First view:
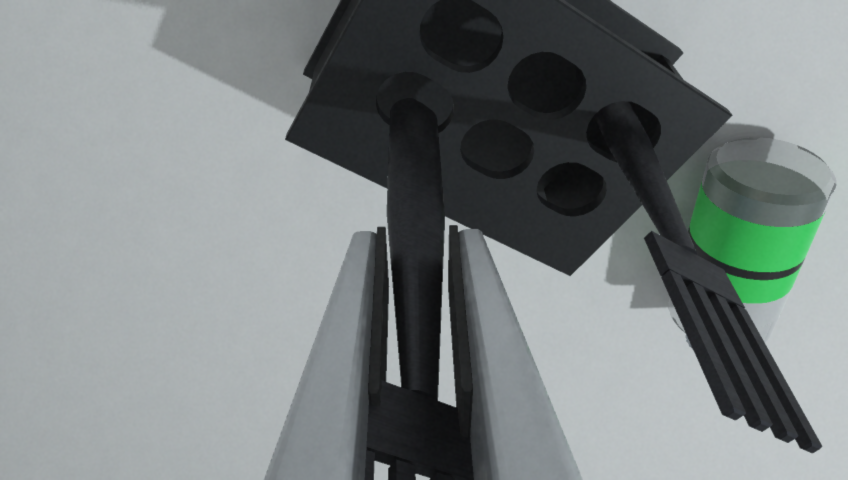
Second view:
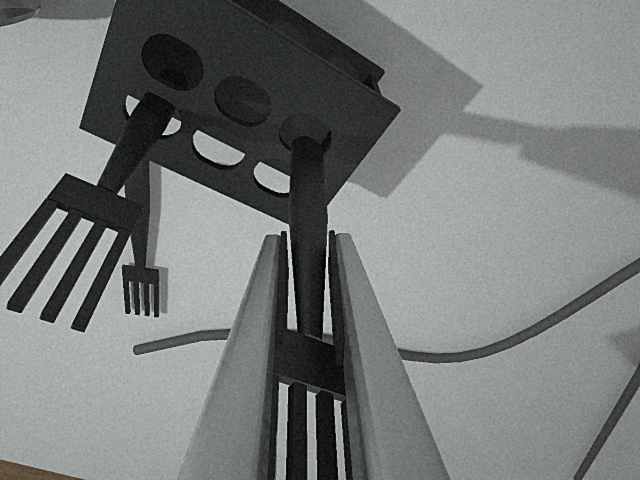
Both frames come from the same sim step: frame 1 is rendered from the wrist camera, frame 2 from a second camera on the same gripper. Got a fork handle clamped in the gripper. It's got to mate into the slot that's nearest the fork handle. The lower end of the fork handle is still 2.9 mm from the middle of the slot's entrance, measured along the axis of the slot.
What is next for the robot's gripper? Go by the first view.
It's lined up and straight, so slide it straight in.
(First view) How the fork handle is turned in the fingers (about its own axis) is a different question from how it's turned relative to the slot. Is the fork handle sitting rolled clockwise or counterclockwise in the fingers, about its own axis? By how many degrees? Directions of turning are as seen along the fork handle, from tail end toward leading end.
Clockwise, 31.9°
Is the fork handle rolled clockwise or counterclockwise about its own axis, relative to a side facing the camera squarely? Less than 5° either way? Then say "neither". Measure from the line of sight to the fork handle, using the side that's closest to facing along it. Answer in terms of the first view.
Clockwise
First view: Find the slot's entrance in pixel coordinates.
(415, 106)
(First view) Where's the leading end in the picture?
(413, 108)
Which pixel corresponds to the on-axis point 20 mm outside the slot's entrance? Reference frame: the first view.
(416, 153)
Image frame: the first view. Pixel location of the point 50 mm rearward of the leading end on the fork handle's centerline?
(416, 255)
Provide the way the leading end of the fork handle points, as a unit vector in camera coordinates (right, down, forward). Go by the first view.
[-0.02, -0.63, 0.78]
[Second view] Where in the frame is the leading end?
(307, 143)
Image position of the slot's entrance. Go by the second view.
(305, 136)
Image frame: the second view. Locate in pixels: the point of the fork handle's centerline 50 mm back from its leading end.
(308, 243)
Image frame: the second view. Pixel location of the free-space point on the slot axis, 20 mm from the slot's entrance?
(306, 167)
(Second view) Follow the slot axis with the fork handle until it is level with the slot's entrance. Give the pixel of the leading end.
(306, 138)
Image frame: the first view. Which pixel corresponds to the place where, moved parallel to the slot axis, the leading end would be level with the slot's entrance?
(413, 102)
